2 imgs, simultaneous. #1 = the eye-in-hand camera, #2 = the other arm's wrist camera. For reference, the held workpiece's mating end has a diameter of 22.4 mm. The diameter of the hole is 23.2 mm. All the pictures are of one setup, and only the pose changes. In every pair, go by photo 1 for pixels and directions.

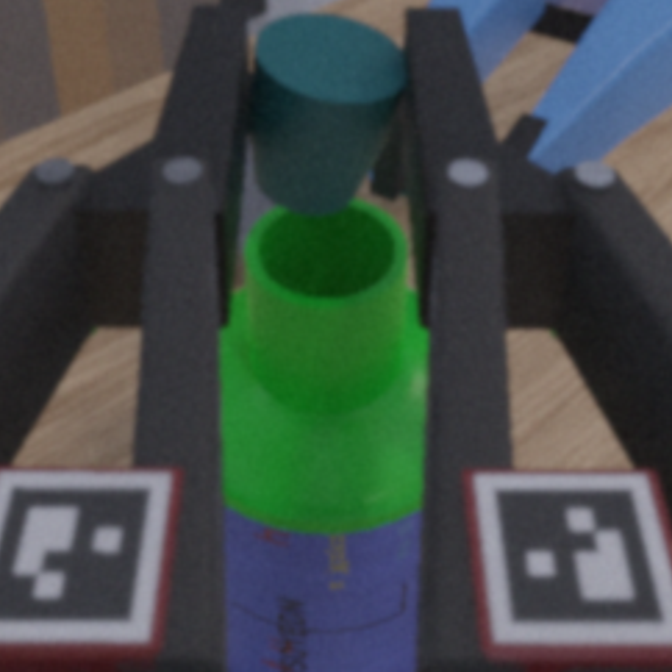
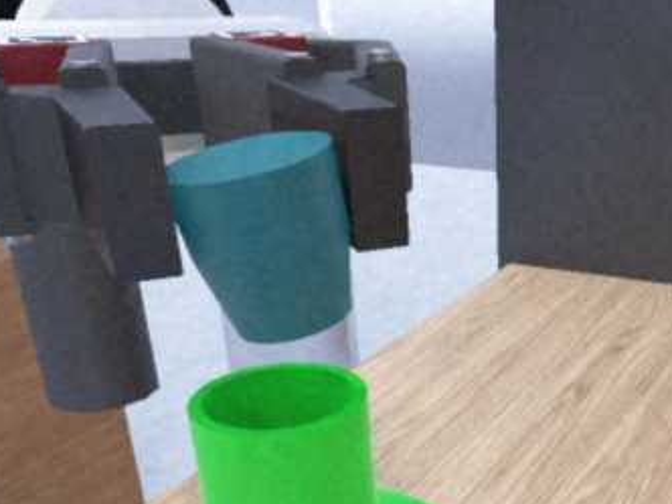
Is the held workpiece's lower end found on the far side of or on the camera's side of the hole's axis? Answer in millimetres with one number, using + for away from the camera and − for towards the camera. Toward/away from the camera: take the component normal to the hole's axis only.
2.1

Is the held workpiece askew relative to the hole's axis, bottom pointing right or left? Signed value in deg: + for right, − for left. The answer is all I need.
-10.0

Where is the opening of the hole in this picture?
[326, 248]

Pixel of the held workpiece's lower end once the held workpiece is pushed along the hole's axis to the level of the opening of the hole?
[306, 239]

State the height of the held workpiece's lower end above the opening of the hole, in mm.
13.2 mm

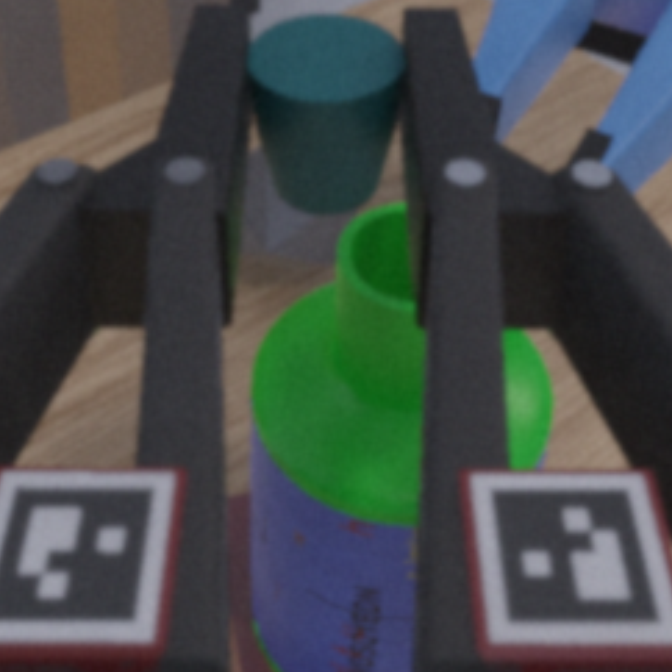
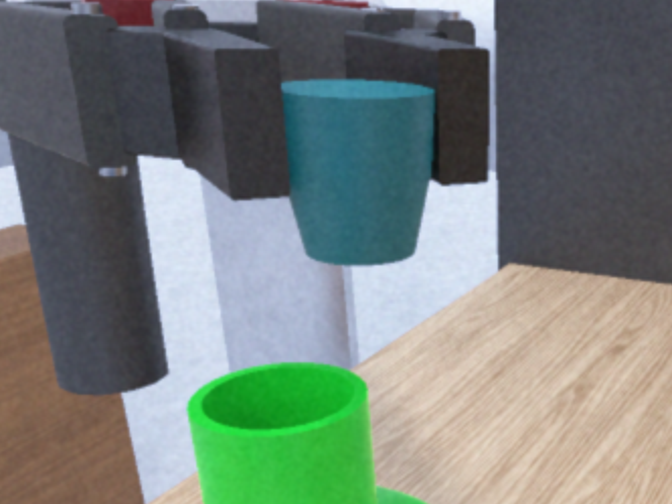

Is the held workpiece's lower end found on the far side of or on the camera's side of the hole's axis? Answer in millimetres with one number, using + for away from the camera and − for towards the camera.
-5.7

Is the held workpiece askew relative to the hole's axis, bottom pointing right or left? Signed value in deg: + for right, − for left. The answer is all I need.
2.0

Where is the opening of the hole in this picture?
[415, 254]

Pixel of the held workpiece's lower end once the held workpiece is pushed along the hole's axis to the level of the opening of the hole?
[322, 270]

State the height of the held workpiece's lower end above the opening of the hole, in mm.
20.1 mm

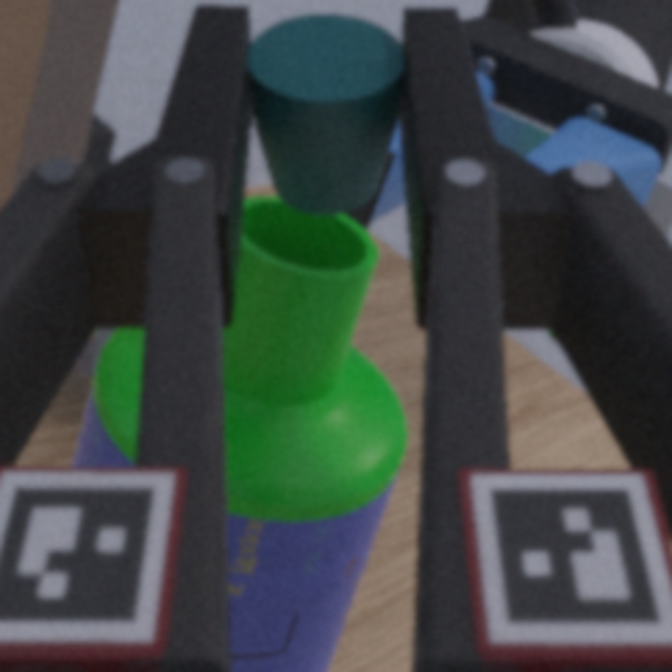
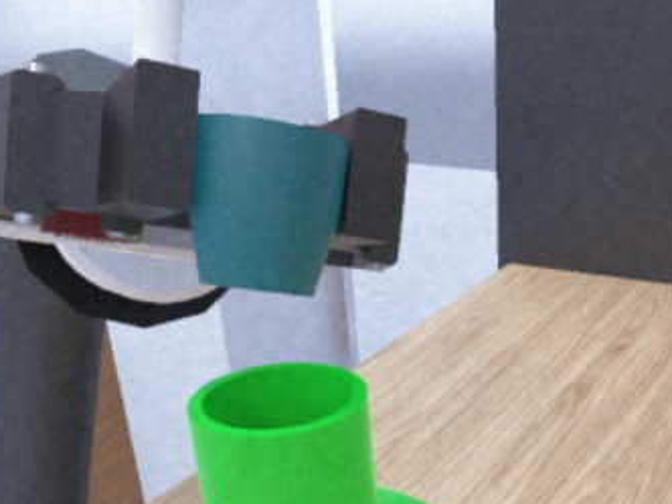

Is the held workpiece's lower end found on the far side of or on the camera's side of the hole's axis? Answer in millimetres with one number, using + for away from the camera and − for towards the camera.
-8.5

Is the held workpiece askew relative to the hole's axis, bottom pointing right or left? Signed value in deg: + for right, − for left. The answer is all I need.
12.6

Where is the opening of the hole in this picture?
[302, 234]

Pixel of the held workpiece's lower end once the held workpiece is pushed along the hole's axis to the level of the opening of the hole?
[301, 258]

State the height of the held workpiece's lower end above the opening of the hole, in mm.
14.6 mm

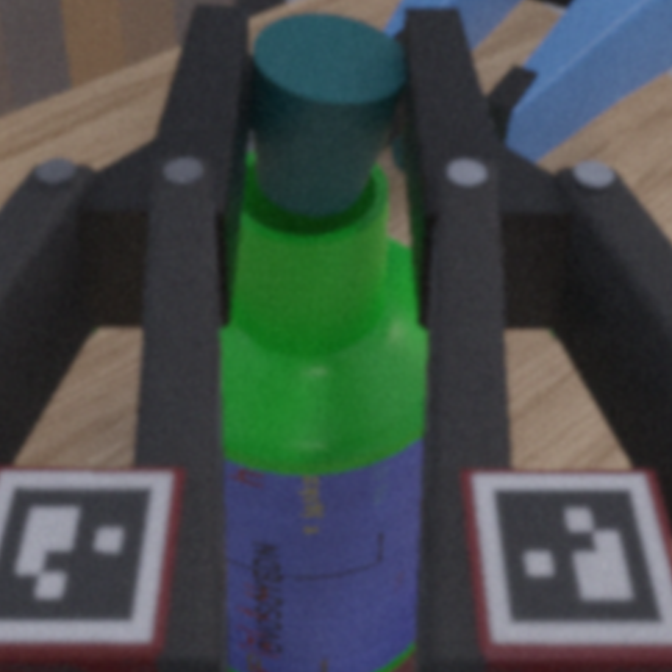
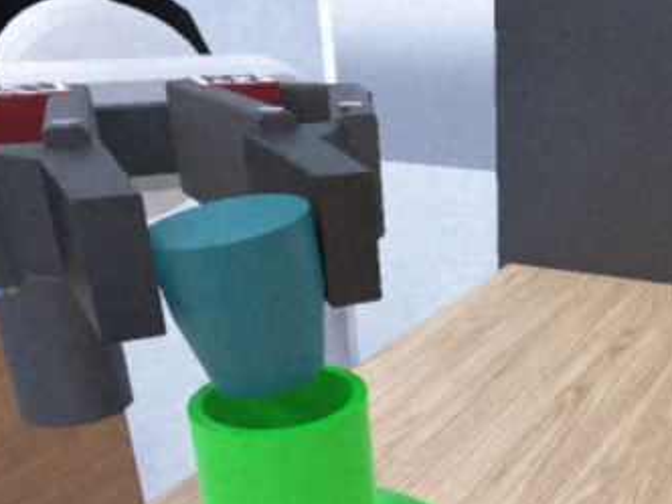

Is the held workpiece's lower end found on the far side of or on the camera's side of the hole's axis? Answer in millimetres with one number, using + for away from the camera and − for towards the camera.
-2.0

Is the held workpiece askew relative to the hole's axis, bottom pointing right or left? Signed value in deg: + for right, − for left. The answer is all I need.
-7.8

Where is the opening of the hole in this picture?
[306, 188]

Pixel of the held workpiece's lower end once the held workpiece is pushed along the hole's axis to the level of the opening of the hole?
[309, 196]

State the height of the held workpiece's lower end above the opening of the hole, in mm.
3.7 mm

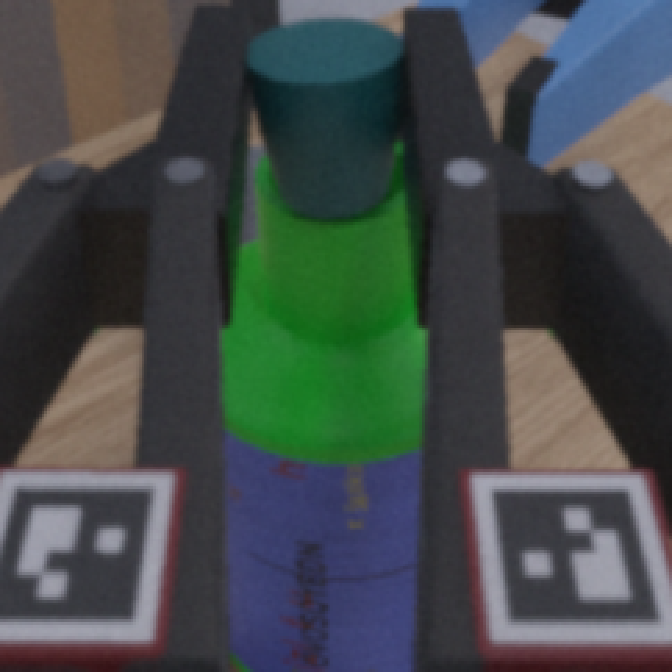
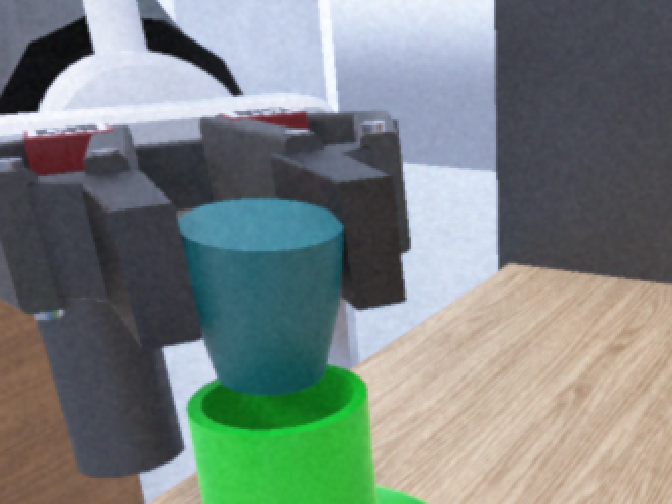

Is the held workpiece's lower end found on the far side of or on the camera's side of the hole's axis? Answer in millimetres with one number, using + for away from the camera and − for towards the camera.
-6.8

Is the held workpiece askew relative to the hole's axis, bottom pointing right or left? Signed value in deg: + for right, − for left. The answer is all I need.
2.2

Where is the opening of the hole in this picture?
[337, 172]

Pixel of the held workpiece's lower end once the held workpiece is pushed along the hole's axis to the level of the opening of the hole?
[334, 197]

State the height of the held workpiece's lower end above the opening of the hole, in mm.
1.8 mm
